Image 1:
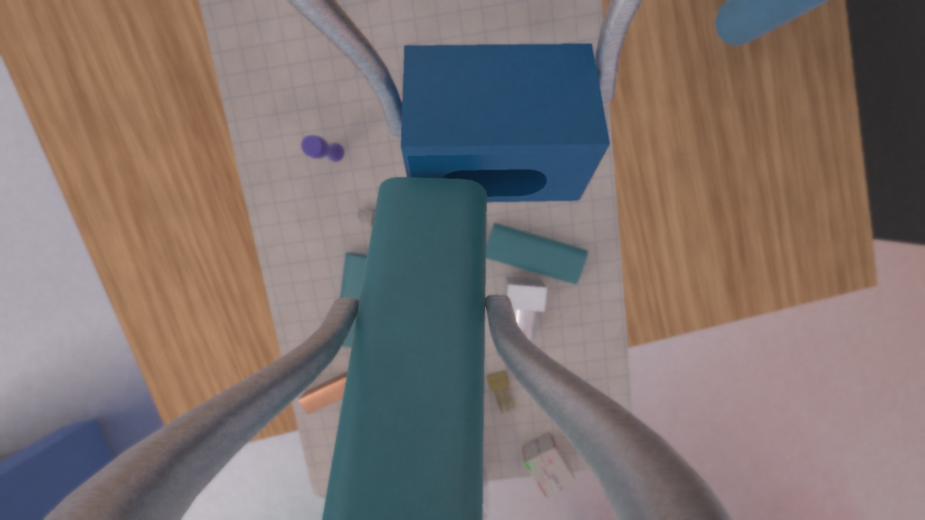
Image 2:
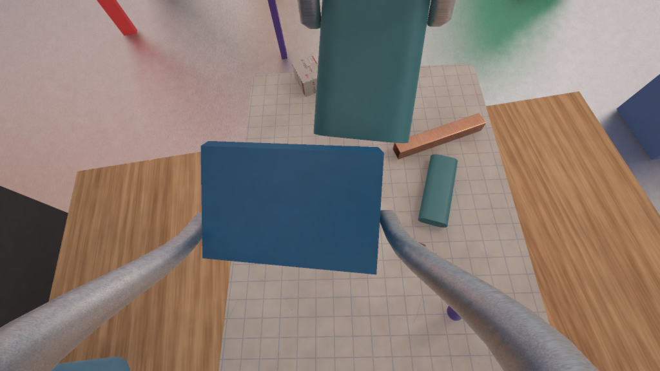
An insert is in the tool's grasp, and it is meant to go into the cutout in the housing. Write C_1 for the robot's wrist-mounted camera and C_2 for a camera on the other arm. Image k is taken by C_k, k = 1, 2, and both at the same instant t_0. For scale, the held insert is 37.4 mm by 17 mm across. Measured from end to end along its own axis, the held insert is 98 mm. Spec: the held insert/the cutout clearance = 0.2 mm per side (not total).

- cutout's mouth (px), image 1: x=492, y=183
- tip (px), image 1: x=432, y=194
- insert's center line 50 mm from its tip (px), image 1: x=420, y=330
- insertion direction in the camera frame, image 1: [-0.02, -0.93, 0.36]
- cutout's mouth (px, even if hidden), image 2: x=307, y=145
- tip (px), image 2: x=360, y=137
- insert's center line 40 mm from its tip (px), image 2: x=372, y=24
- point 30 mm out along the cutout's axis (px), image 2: x=309, y=68
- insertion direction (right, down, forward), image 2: [-0.04, 0.99, 0.13]
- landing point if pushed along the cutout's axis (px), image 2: x=359, y=147
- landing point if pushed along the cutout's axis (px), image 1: x=432, y=184
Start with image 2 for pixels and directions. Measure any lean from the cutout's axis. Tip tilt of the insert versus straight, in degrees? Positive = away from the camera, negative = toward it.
+9°
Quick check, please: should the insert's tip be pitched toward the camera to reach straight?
Yes
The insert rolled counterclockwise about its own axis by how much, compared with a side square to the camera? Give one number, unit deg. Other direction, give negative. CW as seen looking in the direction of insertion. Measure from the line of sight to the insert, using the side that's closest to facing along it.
-2
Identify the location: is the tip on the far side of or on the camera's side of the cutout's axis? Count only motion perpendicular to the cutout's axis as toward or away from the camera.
camera's side
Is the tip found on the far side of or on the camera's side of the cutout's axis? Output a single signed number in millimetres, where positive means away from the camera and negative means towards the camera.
-2.8
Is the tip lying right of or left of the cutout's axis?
right
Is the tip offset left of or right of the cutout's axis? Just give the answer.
right
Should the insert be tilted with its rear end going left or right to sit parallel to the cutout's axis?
left
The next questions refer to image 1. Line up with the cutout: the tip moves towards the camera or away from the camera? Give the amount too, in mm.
away, 0.6 mm
